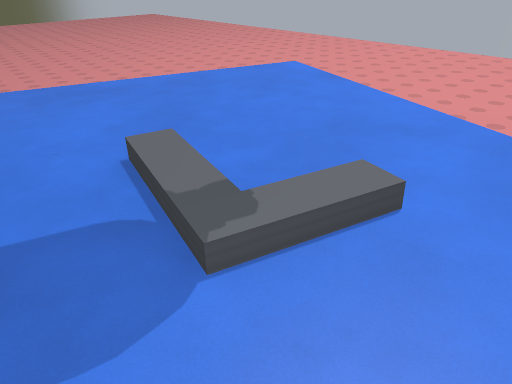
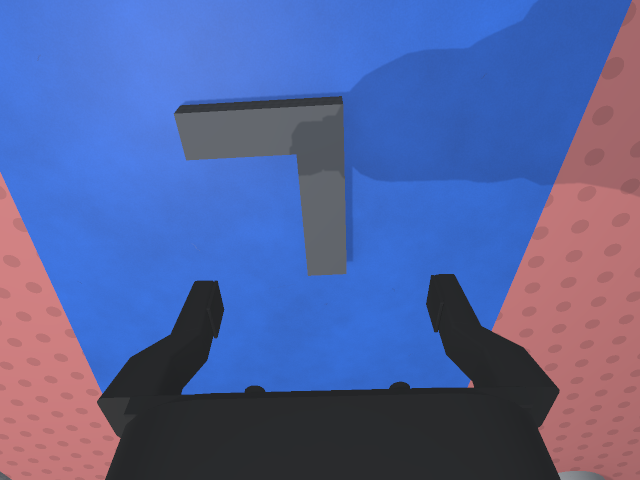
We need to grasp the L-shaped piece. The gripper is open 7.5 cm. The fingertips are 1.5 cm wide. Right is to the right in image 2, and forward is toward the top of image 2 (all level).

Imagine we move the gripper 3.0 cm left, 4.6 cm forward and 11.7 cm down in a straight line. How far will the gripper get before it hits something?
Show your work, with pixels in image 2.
Path of the gripper's tip: (324, 292) to (262, 72)
Height above the table: 9.6 cm to -2.1 cm
After 9.3 cm, a finger hits the L-shaped piece at (194, 112).
Answer: About 9.3 cm
